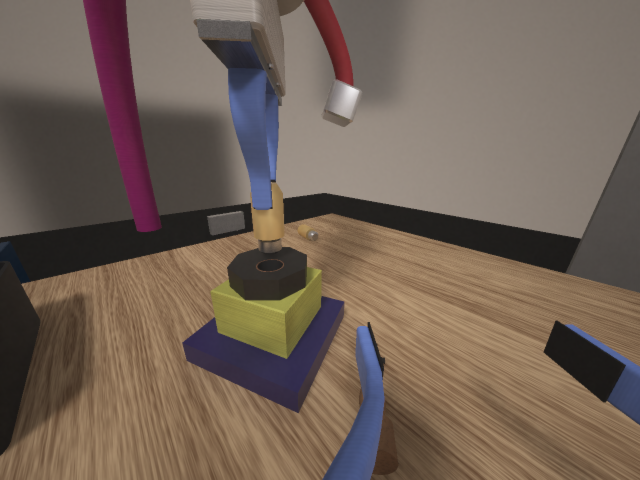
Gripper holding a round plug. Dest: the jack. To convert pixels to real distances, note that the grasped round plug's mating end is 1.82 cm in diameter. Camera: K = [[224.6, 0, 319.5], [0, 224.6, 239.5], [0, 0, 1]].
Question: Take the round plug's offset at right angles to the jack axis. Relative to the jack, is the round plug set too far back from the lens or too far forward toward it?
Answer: Too far back from the lens, 16 mm.
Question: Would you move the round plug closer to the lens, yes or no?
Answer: Yes
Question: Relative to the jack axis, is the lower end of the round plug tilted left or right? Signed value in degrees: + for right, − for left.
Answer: 0
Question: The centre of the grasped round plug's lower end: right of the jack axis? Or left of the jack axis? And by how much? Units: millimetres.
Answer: right, 1 mm
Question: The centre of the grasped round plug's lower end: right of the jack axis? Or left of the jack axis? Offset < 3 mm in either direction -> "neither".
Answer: neither
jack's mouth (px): (270, 265)
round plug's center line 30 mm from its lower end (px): (268, 215)
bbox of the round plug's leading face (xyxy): [262, 248, 278, 254]
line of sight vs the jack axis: 63 degrees
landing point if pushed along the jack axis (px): (270, 256)
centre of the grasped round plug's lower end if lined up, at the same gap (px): (269, 260)
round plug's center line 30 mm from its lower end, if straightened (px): (268, 215)
